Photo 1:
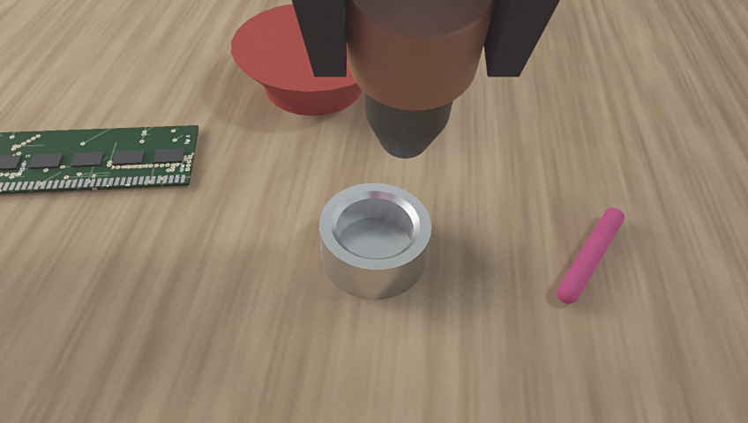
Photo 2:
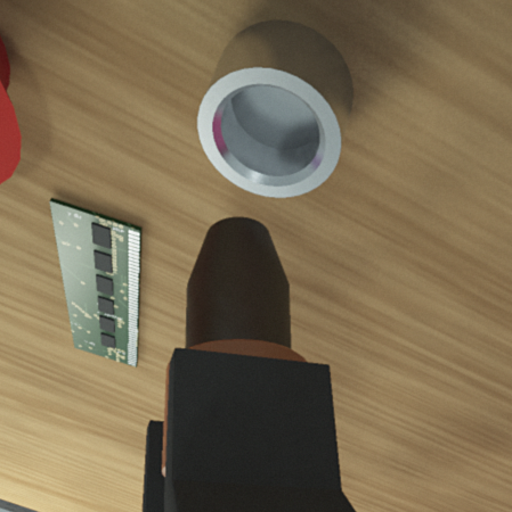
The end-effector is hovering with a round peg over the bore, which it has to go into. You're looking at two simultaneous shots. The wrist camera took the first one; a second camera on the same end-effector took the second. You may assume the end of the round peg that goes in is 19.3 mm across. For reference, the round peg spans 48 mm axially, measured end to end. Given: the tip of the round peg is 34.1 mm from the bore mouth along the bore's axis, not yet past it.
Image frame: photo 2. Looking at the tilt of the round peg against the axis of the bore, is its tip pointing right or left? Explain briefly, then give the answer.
Tip at [238, 237]
20 mm back along its center line: [238, 330]
If it were straight, that would be at [210, 321]
The difference has a component of 29.3 px right
At about 5.51 px/mm, that's 29.3 / 5.51 = 5.3 mm
Its back end leans asin(5.3 / 20) = 15° that way, so its tip points left
=> left
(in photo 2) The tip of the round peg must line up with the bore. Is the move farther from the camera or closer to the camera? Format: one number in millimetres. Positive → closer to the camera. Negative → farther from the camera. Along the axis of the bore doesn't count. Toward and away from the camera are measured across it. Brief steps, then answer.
Photo 2: tip at [238, 237], bore at [268, 139]
Photo 1: tip at [404, 136], bore at [375, 223]
Let g be the gap along the axis, d the offset away from photo 2's camera, and s the offset to the right in photo 2
s ≈ 0.5 mm
In photo 2 it looks 17.9 mm out along the axis: 0.65 g + 0.76 d = 17.9
In photo 1 it looks 5.9 mm across the axis (right is positive): -1.0 d + 0.09 s = 5.9
Solving: g = 34.4 mm, d = -5.9 mm
=> -5.9
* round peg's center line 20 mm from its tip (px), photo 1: [409, 85]
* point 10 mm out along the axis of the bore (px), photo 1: [376, 200]
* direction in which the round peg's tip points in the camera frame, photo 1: [0.00, 0.43, 0.90]
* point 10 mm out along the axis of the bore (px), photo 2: [257, 171]
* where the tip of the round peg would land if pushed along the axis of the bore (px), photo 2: [277, 118]
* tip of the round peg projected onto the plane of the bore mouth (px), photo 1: [395, 224]
